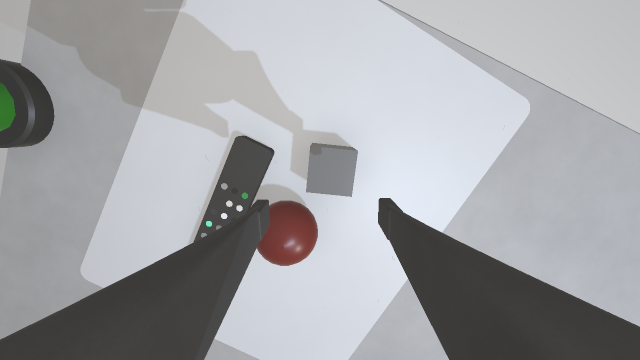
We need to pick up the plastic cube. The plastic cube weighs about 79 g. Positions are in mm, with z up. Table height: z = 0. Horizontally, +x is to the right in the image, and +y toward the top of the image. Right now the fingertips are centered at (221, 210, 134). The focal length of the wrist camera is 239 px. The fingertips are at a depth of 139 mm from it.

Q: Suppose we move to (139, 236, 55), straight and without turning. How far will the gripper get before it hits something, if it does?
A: All the way

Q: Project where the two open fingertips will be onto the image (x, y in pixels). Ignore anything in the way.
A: (195, 152) and (265, 151)

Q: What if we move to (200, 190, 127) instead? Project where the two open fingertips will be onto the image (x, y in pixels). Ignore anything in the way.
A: (240, 238) and (340, 237)

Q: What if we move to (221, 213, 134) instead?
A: (269, 205) and (378, 204)

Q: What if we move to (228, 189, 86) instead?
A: (293, 215) and (372, 215)

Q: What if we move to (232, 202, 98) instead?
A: (296, 205) and (382, 204)
